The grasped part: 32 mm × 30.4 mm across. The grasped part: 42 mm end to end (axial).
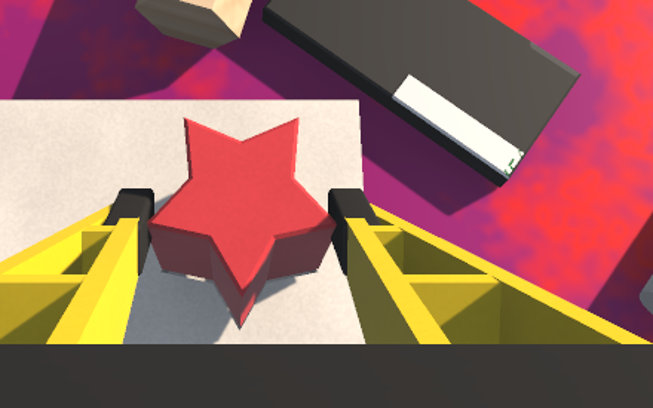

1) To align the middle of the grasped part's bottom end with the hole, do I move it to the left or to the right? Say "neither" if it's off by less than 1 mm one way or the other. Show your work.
Lower end at x=239, y=244, hole at x=239, y=246
Gap along the axis ≈ 2.1 mm
Pushed straight in, it lands at x=239, y=246
Its miss has a component of 0.4 px to the right
Scale that way ≈ 4.78 px/mm
Offset = 0.4 / 4.78 = 0.1 mm
Final answer: neither
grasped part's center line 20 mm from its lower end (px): x=240, y=223
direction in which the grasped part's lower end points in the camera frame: [0.00, 0.37, 0.93]
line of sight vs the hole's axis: 11°
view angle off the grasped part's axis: 11°
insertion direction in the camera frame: [0.00, 0.37, 0.93]
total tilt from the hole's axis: 0°
